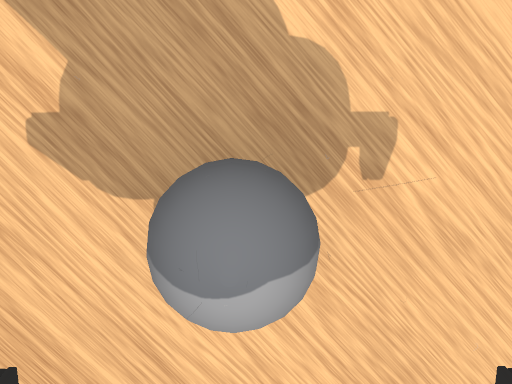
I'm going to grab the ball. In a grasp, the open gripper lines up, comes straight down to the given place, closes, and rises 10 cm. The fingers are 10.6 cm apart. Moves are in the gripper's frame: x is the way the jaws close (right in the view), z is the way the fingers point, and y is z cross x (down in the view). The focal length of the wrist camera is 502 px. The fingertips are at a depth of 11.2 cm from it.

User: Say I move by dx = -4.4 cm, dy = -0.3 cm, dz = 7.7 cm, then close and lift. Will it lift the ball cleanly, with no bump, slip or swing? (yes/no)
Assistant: no

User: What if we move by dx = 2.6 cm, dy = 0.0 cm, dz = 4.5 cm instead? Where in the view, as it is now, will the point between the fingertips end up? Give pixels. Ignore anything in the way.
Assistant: [341, 292]

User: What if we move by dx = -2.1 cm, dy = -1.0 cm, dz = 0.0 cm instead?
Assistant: [160, 340]

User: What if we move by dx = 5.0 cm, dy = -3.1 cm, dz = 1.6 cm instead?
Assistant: [464, 222]

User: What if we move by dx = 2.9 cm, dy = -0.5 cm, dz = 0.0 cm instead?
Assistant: [390, 360]
